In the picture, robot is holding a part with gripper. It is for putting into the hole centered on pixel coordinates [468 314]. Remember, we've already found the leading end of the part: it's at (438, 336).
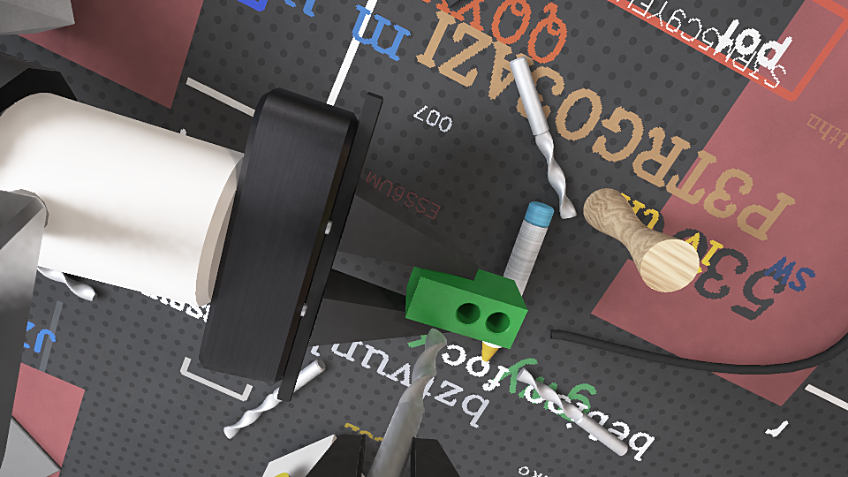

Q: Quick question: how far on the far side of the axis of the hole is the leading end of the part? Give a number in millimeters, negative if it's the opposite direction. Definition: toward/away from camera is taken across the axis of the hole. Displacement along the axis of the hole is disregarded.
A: +5.6

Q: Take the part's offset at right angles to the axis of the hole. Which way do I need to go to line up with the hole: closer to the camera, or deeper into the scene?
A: Closer to the camera.

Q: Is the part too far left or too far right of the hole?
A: left

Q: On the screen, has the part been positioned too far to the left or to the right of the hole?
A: It has been positioned too far to the left.

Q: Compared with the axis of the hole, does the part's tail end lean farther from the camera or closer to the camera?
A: closer

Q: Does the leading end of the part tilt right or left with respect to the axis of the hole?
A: right
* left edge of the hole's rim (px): (456, 316)
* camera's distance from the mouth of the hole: 18.9 cm
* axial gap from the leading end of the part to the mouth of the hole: 3.2 mm
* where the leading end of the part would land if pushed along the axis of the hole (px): (438, 331)
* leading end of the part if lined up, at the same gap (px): (469, 318)
